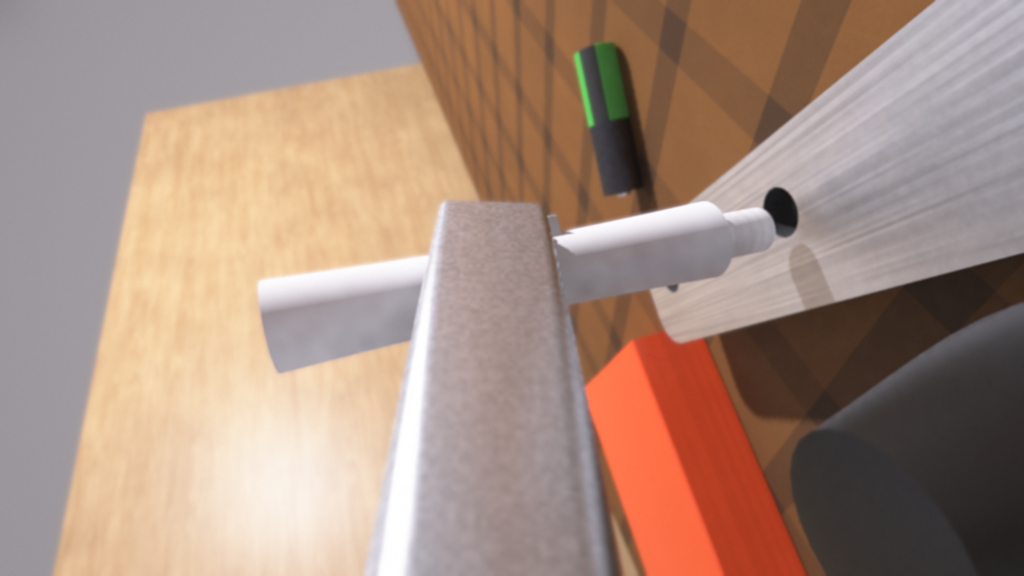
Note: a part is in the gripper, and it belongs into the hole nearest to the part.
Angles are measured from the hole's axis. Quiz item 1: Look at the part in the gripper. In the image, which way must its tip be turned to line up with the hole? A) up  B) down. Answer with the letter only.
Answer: A
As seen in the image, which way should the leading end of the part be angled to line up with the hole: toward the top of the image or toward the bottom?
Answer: top
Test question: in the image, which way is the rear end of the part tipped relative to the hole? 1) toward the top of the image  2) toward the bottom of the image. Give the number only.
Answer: 1
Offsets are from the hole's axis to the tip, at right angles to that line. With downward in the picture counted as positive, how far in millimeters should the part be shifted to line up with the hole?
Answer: -2.1 mm
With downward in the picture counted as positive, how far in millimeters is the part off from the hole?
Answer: +2.1 mm
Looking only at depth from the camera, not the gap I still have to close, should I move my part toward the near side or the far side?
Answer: Toward the far side.
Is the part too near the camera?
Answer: Yes
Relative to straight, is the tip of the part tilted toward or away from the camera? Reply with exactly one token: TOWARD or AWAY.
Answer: AWAY
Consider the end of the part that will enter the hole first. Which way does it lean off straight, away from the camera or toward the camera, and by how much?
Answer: Away from the camera, 5°
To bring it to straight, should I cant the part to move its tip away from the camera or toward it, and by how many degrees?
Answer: Tip toward the camera, 5°
